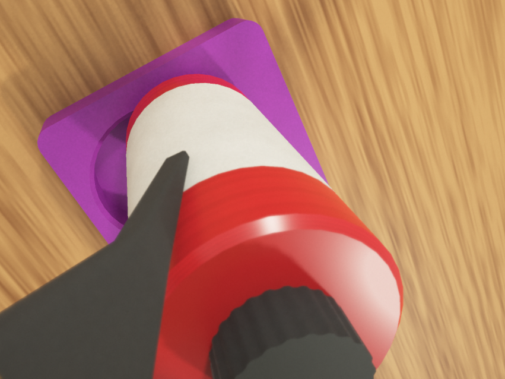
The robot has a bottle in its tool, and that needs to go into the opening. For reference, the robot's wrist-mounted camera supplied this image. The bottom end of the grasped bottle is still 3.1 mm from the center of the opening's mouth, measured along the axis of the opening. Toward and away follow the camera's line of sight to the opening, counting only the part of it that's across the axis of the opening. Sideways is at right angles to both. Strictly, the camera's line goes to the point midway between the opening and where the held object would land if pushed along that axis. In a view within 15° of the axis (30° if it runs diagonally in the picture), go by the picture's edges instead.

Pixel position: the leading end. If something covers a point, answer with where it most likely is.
[194, 138]
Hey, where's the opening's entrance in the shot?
[166, 174]
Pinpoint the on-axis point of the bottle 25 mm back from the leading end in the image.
[203, 162]
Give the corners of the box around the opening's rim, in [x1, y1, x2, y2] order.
[94, 107, 232, 236]
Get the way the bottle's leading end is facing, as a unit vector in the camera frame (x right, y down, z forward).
[-0.23, -0.38, 0.90]
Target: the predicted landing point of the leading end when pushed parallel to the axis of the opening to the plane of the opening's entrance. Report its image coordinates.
[192, 136]
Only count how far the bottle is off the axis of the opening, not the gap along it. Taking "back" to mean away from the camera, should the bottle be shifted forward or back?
back
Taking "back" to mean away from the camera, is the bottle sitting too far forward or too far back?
too far forward
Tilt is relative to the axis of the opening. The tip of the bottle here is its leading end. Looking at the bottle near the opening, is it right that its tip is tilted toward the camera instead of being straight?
Yes
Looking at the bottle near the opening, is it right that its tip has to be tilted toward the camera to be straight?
No
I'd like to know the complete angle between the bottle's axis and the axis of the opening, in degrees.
4.3
